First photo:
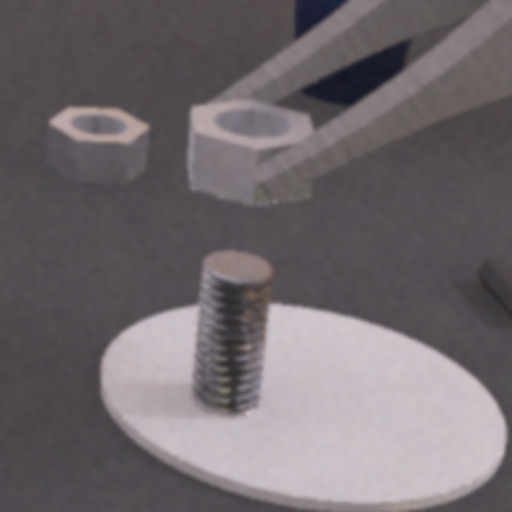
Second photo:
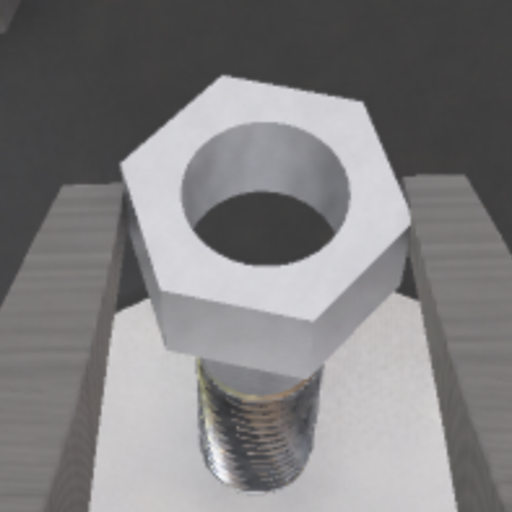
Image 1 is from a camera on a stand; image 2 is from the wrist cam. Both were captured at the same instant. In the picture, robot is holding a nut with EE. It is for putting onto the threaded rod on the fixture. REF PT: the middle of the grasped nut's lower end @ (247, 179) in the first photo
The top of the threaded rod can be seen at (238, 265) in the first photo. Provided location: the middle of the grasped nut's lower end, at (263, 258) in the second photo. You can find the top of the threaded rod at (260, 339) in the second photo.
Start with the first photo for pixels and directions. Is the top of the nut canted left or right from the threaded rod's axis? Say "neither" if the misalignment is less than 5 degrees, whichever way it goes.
neither

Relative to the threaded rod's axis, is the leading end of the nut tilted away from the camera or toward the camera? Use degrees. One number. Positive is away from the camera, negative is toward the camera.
0

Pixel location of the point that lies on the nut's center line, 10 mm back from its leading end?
(251, 138)

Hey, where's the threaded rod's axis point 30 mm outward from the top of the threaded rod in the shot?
(250, 142)

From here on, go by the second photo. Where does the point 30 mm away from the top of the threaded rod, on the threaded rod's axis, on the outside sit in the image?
(265, 215)

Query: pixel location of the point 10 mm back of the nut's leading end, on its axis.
(265, 210)

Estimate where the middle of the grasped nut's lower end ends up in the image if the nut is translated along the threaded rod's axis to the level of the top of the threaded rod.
(259, 340)

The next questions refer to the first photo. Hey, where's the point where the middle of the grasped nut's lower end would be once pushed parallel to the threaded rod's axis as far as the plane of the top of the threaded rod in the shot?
(239, 265)

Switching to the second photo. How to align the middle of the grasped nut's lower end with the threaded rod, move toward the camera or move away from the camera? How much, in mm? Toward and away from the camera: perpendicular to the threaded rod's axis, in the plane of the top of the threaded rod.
0 mm
